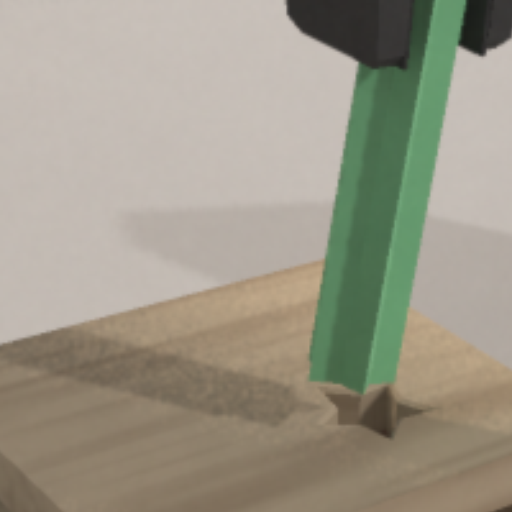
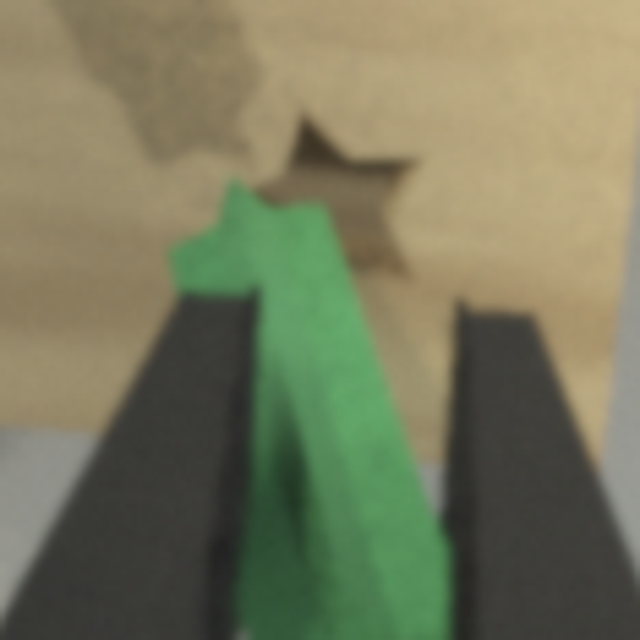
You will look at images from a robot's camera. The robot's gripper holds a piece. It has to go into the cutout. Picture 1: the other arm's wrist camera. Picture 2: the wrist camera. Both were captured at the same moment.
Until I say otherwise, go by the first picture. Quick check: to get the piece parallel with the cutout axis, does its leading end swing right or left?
Right
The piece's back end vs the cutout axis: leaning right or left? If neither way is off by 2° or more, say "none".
Right
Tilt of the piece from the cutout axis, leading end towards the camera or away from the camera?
Towards
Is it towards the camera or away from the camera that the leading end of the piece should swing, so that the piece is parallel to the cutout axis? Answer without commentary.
Away
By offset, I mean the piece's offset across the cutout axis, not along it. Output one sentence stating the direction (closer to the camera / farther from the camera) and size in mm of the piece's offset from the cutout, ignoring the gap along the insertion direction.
The piece is 3.1 mm closer to the camera.
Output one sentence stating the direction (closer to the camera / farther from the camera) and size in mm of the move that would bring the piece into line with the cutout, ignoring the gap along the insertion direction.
Move it 3.1 mm farther from the camera.
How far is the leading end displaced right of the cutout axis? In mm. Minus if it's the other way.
-2.6
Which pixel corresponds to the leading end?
(347, 375)
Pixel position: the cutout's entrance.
(370, 407)
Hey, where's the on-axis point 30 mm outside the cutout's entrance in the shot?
(382, 140)
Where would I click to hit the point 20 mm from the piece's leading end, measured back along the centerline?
(379, 190)
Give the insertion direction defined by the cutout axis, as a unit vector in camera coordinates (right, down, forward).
[-0.06, 0.90, 0.42]
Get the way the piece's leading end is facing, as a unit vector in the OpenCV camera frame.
[-0.18, 0.93, 0.31]
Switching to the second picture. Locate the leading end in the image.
(252, 250)
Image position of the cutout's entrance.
(326, 211)
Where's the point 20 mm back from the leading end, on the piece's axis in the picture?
(286, 376)
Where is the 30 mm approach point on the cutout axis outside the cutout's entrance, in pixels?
(291, 400)
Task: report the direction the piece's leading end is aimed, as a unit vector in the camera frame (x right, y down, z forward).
[-0.16, -0.33, 0.93]
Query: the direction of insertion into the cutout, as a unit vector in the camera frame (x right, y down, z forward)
[0.01, -0.33, 0.94]
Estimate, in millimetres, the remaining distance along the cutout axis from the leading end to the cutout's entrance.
5.3 mm
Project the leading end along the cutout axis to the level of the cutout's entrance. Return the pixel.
(259, 220)
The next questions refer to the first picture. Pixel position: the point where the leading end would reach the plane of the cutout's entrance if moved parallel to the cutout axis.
(345, 420)
